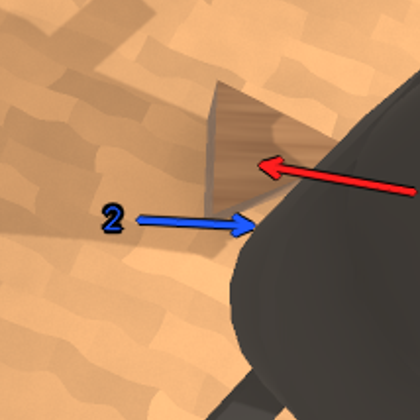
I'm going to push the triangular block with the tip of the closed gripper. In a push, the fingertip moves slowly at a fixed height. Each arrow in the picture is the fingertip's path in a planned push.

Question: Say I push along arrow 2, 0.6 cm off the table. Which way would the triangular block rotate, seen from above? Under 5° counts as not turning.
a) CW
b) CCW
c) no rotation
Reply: b
